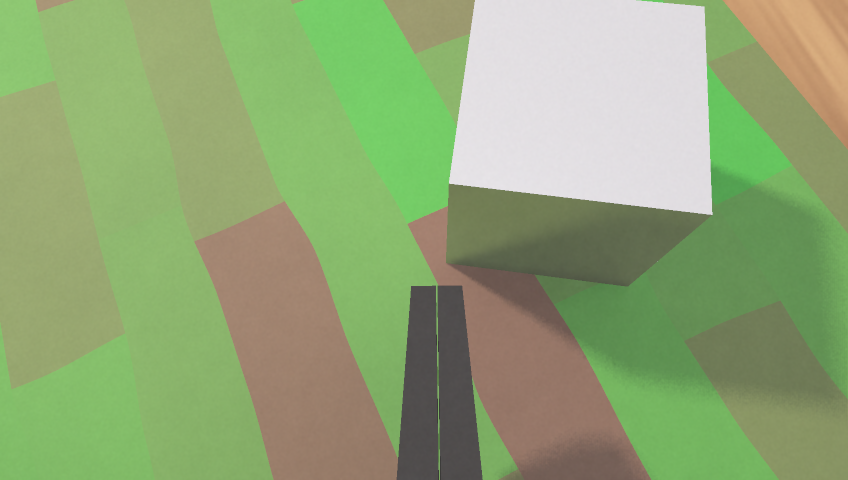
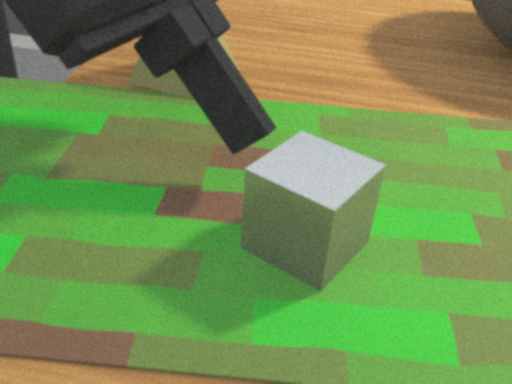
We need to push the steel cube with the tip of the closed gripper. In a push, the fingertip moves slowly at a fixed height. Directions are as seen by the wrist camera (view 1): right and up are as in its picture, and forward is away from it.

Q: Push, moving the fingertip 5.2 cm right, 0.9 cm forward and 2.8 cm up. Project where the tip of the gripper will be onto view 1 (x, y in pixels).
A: (724, 181)

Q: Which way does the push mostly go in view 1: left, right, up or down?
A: right

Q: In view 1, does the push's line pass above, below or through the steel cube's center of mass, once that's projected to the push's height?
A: Below it

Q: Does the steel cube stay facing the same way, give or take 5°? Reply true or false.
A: false

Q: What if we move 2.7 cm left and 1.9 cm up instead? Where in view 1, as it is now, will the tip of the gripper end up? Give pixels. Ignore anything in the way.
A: (269, 233)
